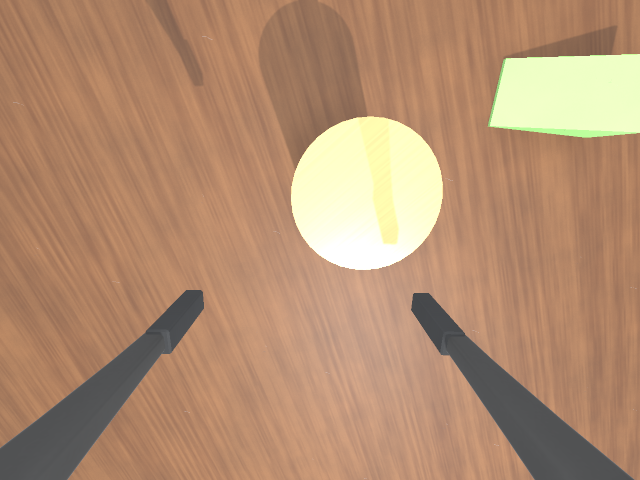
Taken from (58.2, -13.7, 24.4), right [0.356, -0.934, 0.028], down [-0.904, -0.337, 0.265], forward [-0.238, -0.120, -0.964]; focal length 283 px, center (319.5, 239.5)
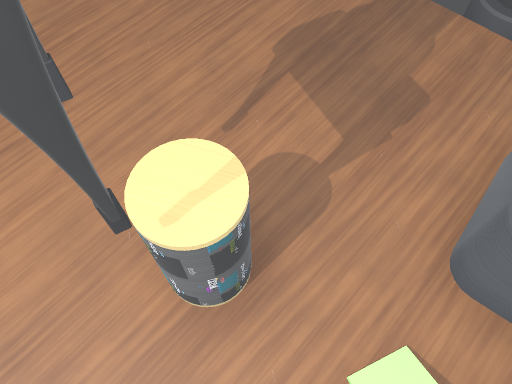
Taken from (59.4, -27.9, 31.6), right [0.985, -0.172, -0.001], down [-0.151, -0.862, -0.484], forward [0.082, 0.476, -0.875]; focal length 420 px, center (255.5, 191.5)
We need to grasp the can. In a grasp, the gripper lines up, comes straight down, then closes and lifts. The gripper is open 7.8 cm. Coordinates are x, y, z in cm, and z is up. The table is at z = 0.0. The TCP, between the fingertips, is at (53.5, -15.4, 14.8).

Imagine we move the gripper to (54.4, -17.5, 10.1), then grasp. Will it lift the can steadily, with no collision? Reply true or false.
false

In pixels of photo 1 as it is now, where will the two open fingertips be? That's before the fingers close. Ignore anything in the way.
(279, 255) and (424, 257)

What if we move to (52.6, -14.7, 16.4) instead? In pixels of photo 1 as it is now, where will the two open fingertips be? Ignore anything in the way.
(157, 338) and (398, 340)

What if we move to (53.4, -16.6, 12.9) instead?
(247, 289) and (421, 291)

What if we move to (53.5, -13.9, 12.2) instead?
(192, 262) and (363, 264)

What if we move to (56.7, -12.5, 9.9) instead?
(200, 180) and (356, 184)

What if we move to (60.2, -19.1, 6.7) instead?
(341, 161) and (467, 165)

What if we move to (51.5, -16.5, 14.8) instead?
(219, 350) and (415, 350)

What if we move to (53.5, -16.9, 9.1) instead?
(266, 261) and (401, 263)

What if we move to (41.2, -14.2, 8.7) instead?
(172, 405) and (288, 405)
